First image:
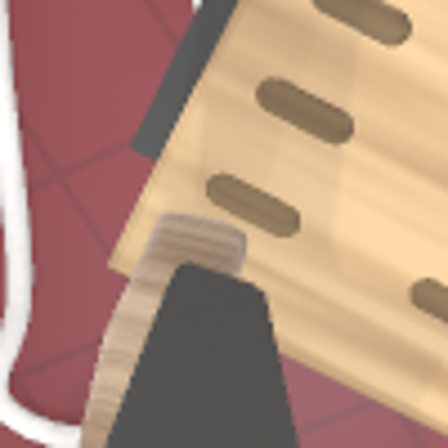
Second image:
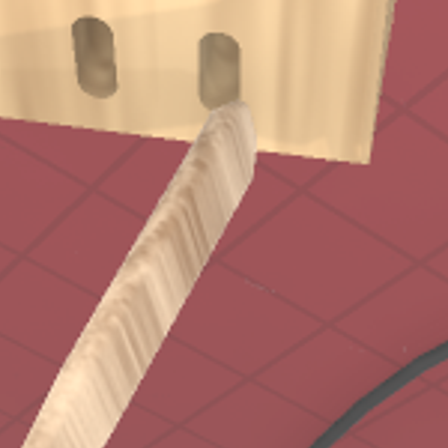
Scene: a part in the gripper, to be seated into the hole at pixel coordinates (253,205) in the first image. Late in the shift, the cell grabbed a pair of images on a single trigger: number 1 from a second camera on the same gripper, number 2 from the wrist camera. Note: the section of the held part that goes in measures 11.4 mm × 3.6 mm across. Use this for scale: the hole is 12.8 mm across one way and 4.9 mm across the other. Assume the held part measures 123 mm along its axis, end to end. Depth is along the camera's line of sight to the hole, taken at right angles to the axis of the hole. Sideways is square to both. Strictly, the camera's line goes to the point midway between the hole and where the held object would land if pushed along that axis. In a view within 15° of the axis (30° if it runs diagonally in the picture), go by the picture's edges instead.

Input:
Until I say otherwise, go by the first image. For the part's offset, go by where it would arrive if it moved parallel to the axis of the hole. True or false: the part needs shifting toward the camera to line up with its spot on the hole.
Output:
True
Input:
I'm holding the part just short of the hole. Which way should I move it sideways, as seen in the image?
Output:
Right.
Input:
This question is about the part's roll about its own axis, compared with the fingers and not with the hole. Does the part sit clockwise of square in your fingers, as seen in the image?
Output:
No
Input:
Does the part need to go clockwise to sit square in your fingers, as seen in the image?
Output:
Yes
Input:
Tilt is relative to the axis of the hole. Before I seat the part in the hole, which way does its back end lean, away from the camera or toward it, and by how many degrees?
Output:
Toward the camera, by 14 degrees.
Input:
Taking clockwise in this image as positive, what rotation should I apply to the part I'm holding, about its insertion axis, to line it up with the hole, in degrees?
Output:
+13°
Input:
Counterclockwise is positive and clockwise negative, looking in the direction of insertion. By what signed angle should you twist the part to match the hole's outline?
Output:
-13°
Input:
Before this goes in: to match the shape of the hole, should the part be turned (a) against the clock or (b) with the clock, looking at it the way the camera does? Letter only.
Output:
b
